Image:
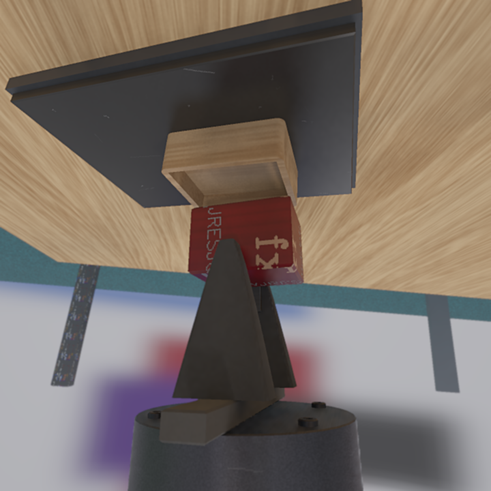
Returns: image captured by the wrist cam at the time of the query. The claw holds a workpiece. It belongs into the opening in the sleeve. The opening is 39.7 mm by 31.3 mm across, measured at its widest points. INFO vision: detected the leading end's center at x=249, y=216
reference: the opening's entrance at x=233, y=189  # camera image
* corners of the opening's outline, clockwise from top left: x=167, y=172, x=276, y=161, x=291, y=204, x=202, y=210
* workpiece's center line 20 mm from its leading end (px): x=249, y=267
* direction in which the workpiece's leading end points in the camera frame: [0.00, -0.95, 0.33]
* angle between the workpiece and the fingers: 0 deg
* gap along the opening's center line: 10.6 mm
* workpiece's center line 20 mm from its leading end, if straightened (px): x=245, y=267
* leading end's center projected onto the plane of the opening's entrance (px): x=251, y=191

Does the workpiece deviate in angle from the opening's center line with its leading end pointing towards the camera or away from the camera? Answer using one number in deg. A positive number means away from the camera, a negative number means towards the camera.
0

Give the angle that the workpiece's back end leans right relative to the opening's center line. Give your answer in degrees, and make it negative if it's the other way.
4

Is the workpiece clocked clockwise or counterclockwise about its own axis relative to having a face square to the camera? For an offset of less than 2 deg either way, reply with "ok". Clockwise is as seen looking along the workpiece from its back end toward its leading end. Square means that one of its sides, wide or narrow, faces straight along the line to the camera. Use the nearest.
counterclockwise
